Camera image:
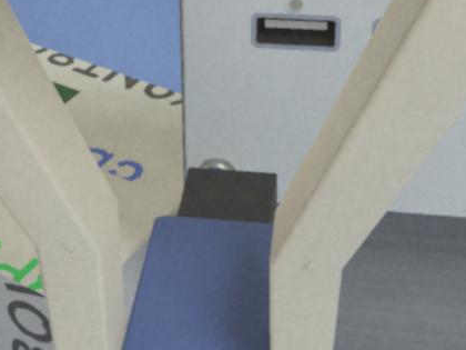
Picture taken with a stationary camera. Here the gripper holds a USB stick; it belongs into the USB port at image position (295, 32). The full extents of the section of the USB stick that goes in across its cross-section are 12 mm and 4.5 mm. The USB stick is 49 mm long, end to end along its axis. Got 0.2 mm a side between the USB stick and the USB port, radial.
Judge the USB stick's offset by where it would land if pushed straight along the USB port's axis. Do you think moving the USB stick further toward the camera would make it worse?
No

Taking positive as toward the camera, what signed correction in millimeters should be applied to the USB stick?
+2 mm

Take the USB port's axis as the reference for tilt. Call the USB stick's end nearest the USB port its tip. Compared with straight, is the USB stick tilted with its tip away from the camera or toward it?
It's tilted with its tip toward the camera.

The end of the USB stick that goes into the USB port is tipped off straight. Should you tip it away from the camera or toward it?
away

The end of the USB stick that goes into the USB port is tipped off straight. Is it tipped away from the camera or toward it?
toward

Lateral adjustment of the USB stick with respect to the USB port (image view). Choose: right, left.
Right

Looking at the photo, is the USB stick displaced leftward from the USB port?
Yes
